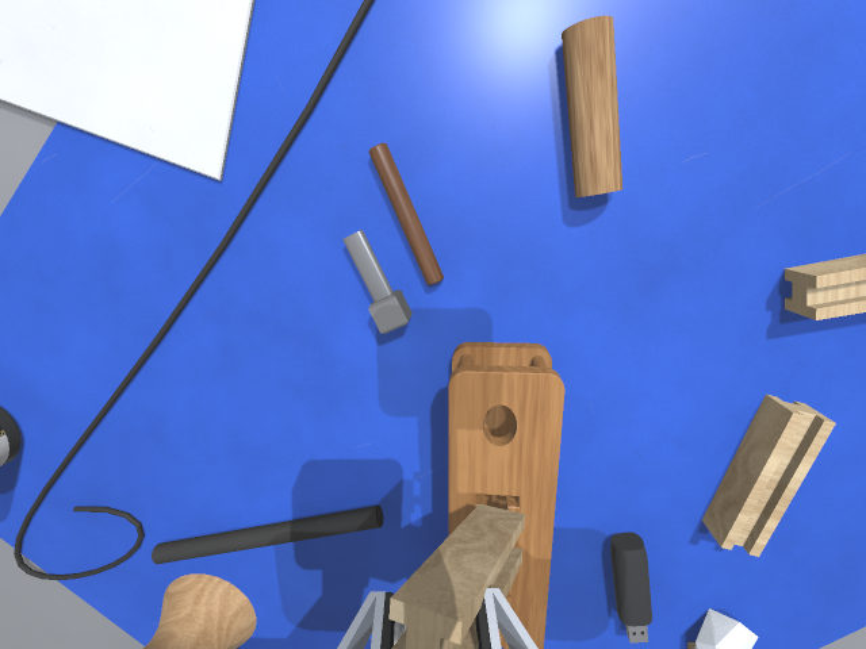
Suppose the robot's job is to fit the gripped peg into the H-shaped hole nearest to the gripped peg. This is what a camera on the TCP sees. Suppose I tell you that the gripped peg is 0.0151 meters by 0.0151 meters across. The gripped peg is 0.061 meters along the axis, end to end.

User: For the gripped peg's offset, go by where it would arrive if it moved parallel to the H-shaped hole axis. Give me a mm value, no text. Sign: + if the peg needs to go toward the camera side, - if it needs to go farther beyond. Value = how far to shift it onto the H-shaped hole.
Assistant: -7.2
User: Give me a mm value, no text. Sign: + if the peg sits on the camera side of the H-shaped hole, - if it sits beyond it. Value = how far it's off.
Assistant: 7.2
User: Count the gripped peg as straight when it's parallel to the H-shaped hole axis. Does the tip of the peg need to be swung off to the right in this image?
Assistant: No.
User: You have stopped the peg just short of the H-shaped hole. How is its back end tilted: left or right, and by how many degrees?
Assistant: Left, 16°
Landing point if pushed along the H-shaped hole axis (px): (497, 497)
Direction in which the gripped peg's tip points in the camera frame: [0.39, 0.08, 0.92]
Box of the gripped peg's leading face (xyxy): [476, 504, 524, 562]
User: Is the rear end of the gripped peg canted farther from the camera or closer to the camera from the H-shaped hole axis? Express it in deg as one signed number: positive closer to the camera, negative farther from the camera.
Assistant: 22
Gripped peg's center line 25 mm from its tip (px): (477, 566)
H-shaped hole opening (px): (496, 513)
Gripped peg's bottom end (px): (500, 532)
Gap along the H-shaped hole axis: 16.9 mm
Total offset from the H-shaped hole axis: 7.2 mm
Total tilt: 27°
